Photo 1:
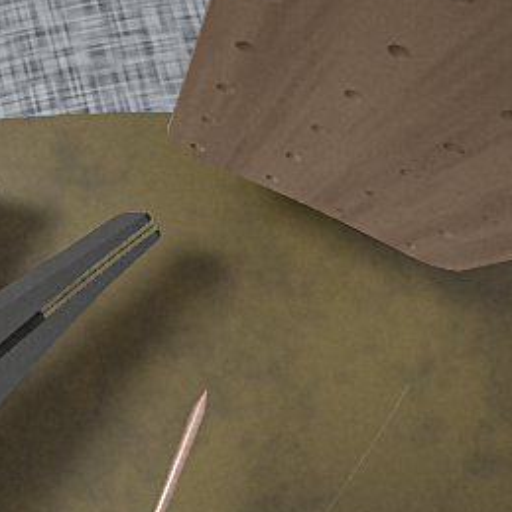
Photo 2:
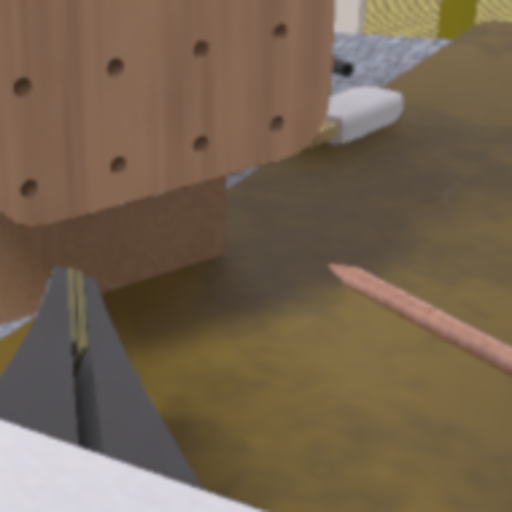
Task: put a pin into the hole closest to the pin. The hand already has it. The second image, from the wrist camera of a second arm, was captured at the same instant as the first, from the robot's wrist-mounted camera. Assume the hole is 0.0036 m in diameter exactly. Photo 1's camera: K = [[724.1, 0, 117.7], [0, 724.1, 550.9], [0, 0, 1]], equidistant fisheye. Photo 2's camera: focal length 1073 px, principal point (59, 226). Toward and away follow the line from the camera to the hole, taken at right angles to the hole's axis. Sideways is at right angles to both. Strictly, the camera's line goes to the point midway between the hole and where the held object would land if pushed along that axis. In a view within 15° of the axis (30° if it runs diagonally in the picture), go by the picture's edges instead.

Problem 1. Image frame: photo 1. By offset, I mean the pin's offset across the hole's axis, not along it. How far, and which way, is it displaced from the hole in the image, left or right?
3.4 mm right
